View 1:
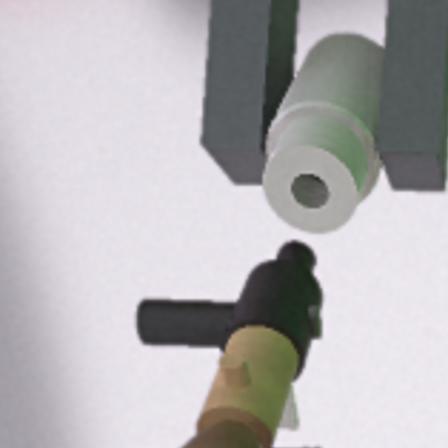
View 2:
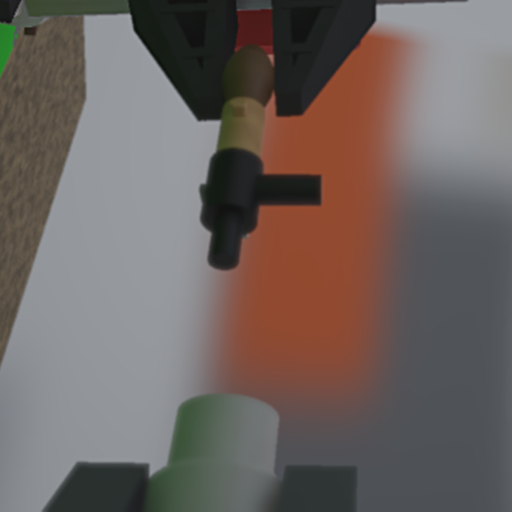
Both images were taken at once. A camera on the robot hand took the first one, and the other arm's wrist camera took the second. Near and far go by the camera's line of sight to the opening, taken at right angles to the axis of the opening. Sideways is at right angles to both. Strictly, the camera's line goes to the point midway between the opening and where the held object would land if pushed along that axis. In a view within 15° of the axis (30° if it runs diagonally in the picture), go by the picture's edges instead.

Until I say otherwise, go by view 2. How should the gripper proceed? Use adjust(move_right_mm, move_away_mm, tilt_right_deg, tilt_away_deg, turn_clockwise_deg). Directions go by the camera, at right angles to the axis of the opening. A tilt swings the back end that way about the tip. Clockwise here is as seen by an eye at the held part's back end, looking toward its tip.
adjust(3.4, 2.7, 2, 1, 0)
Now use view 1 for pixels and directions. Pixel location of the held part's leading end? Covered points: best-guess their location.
[297, 256]
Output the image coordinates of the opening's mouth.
[310, 191]
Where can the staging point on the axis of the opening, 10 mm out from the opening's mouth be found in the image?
[291, 238]
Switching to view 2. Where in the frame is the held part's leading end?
[223, 262]
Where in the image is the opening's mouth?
[228, 416]
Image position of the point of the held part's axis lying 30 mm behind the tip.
[247, 92]
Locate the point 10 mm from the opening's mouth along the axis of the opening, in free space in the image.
[240, 335]
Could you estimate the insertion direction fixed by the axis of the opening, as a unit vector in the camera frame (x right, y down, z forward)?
[0.00, 0.73, -0.68]
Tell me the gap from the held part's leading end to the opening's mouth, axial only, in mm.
18.2 mm
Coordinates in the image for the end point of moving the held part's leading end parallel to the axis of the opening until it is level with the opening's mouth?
[198, 402]
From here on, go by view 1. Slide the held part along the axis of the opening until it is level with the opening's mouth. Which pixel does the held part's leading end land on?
[331, 165]
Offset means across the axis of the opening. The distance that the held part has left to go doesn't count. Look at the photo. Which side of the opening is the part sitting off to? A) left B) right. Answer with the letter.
B
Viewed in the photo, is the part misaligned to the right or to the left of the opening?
Right
